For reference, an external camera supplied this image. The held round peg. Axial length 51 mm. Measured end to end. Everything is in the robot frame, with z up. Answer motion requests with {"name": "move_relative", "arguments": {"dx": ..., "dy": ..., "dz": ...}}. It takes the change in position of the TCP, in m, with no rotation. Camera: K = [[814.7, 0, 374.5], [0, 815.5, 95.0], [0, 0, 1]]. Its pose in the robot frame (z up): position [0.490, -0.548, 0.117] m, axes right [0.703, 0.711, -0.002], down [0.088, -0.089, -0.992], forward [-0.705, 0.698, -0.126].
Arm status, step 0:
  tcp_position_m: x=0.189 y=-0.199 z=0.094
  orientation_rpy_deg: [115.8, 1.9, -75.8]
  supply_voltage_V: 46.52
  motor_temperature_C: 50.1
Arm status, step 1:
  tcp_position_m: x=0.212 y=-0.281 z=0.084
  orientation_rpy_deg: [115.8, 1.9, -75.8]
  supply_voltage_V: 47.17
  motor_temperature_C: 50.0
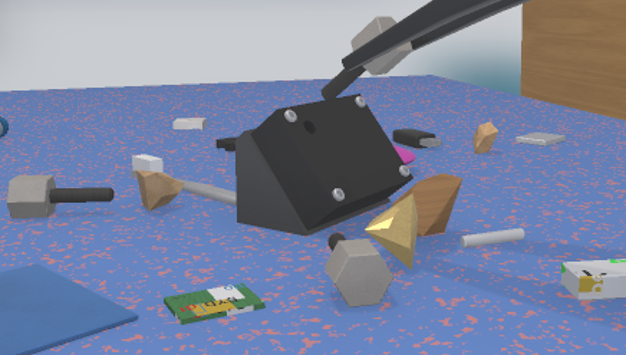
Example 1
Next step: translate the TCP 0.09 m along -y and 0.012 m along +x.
{"name": "move_relative", "arguments": {"dx": 0.012, "dy": -0.090, "dz": 0.000}}
